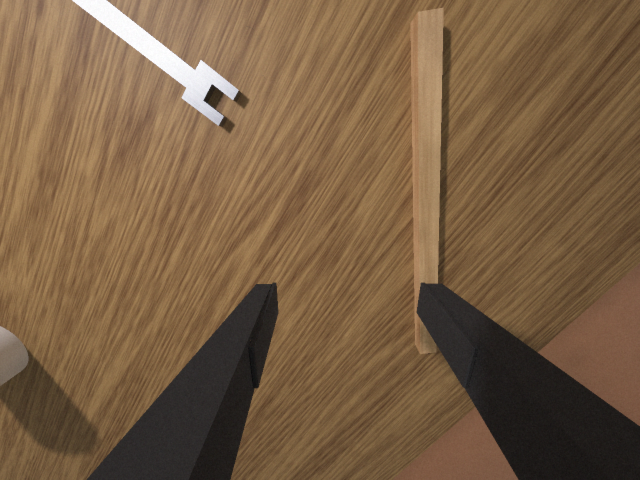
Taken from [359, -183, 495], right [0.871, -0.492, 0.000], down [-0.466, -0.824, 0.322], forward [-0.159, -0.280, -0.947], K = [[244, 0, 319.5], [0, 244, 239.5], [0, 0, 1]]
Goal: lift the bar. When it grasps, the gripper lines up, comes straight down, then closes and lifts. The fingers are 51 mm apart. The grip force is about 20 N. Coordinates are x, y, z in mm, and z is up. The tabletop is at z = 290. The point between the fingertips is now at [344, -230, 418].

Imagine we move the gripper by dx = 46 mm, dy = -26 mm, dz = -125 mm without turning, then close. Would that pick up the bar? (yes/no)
no

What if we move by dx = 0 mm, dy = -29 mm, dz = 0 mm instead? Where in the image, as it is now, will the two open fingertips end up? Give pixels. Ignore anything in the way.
[317, 352] and [445, 352]

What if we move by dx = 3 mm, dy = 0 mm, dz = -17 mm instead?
[290, 272] and [410, 272]

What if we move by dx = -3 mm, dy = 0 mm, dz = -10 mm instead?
[276, 287] and [402, 286]

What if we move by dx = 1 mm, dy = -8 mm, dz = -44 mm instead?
[300, 264] and [394, 264]
